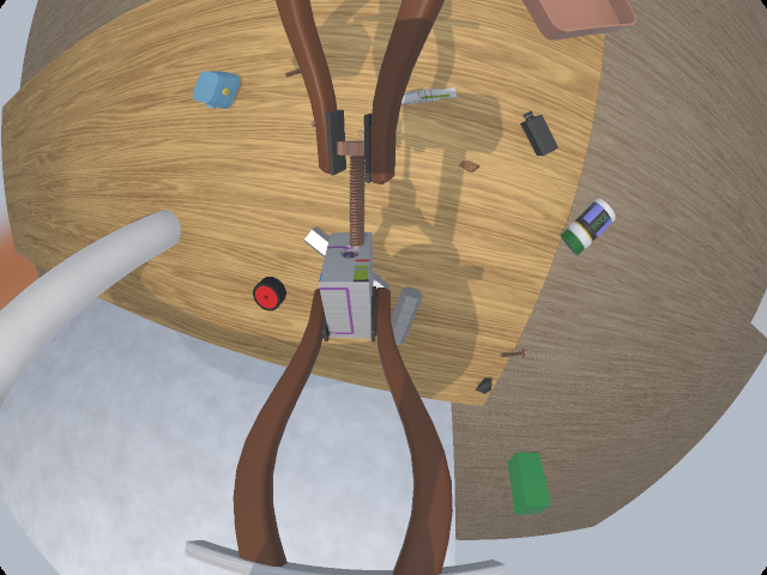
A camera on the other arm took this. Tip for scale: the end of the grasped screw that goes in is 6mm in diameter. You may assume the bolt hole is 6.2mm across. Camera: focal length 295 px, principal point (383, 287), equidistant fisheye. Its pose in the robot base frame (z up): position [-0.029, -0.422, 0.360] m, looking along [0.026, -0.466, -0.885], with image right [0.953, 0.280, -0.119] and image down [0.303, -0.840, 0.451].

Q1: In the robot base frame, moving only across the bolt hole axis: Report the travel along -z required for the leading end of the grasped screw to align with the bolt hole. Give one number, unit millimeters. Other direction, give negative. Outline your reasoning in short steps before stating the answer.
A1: Move right ≈ -2.8 mm, along [0.92, 0.31, -0.24]
Move farther from the camera ≈ -3.5 mm, along [-0.31, 0.21, -0.93]
z: -2.8 × -0.24 + -3.5 × -0.93 = 3.9 mm
Answer: -3.9
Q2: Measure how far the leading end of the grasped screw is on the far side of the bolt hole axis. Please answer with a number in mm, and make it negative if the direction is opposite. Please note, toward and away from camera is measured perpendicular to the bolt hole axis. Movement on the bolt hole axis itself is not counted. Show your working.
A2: Tip at (357, 244), bolt hole at (350, 251)
Gap along the axis ≈ 0.8 mm
Pushed straight in, it lands at (357, 245)
Its miss has a component of 5.2 px farther from the camera
Scale that way ≈ 1.51 px/mm
Offset = 5.2 / 1.51 = 3.4 mm
Answer: 3.4
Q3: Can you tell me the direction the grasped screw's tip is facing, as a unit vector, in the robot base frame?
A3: [0.24, -0.97, -0.06]
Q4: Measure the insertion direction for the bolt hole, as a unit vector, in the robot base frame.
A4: [0.24, -0.93, -0.29]
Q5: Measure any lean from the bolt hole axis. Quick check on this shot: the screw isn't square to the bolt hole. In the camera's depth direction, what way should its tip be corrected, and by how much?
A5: Away from the camera, 13°
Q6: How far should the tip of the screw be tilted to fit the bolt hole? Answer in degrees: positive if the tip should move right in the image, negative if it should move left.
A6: +4°
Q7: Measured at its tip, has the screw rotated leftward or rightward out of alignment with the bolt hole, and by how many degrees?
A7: Leftward, 4°
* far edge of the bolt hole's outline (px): (349, 246)
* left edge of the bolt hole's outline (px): (342, 252)
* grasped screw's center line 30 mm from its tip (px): (357, 168)
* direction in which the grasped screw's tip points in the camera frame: [-0.04, 0.86, 0.51]
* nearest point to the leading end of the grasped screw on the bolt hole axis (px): (350, 250)
